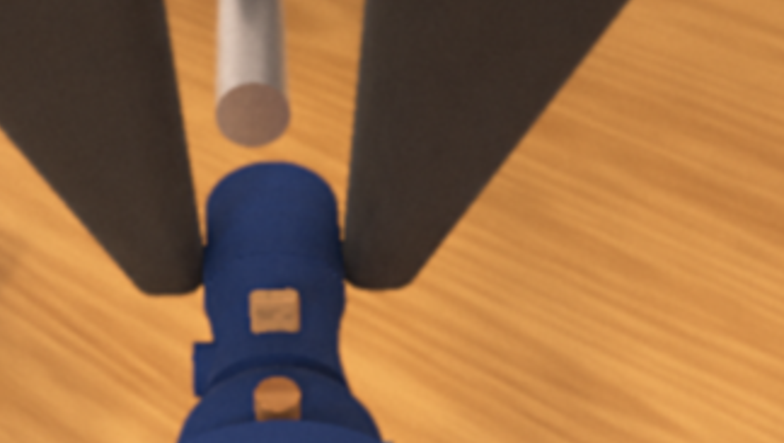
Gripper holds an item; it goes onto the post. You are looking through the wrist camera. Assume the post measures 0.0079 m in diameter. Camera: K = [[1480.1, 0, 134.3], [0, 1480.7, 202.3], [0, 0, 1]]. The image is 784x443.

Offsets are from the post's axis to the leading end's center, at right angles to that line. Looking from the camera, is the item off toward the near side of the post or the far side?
Near side

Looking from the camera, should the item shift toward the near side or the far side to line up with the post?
Far side

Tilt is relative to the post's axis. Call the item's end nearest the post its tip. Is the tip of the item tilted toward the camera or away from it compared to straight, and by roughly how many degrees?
Toward the camera, 7.1°

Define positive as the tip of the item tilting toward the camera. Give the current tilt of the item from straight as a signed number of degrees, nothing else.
7.1

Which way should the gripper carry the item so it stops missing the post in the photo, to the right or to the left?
It should carry it to the left.

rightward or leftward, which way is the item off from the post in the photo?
rightward
